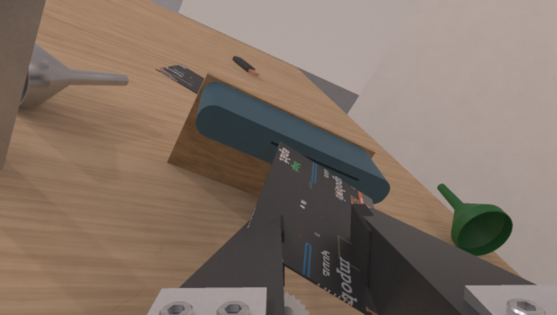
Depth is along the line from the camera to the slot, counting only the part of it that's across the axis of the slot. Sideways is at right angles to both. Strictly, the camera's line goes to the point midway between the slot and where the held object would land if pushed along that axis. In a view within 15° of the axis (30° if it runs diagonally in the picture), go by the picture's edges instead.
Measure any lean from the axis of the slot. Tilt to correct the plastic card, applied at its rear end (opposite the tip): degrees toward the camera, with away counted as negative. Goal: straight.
-13.0°
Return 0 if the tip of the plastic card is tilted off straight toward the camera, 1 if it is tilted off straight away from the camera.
1
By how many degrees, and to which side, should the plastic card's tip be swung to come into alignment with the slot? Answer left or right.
9.3 degrees, left
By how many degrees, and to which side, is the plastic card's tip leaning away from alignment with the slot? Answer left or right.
9.3 degrees, right
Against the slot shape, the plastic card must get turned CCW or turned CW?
CCW
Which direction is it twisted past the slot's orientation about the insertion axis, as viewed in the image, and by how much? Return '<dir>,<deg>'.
clockwise,3.7
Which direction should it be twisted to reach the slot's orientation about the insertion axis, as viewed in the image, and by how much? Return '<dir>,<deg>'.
counterclockwise,3.7
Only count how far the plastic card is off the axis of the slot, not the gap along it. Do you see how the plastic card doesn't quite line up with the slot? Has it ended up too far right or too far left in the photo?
It's ended up too far right.
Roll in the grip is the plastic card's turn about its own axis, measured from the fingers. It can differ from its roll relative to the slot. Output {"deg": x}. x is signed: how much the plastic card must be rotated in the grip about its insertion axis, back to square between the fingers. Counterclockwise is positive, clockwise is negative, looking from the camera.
{"deg": 32.3}
